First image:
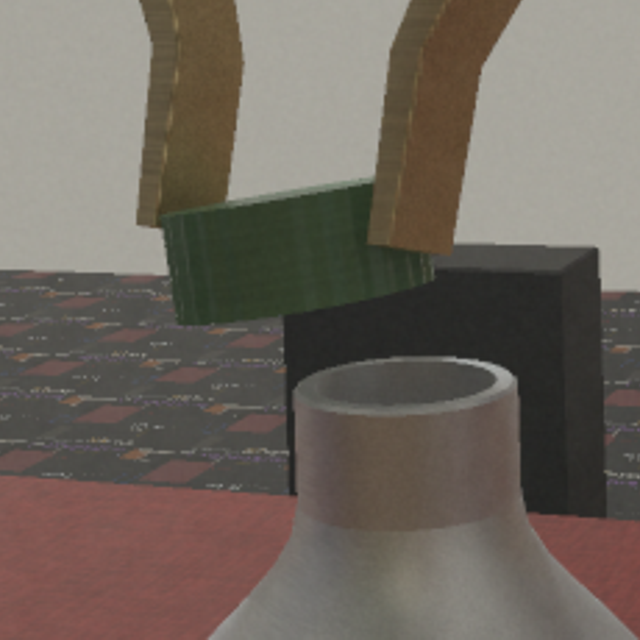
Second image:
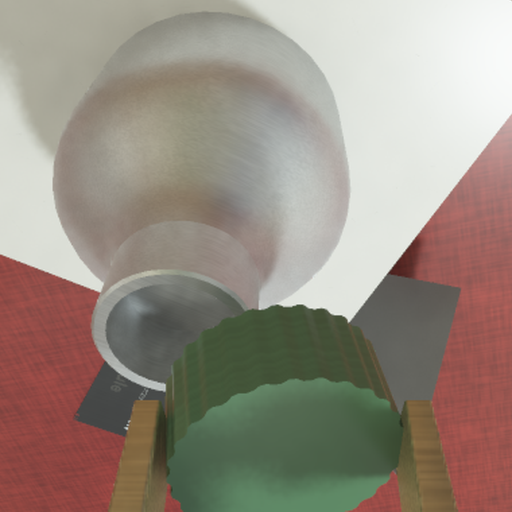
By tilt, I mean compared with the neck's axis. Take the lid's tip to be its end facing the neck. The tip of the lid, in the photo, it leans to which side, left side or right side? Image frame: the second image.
left

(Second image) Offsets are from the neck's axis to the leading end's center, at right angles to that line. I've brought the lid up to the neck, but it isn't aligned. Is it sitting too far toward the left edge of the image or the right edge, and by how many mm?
The right edge, 20.0 mm
